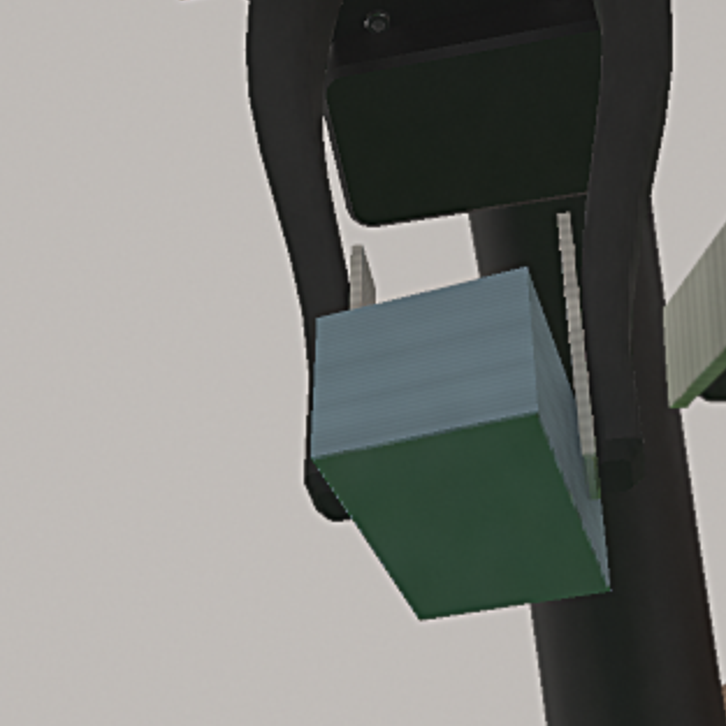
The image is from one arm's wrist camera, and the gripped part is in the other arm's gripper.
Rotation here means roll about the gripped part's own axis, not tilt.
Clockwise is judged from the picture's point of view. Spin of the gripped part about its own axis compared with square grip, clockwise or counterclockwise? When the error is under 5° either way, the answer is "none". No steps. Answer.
counterclockwise
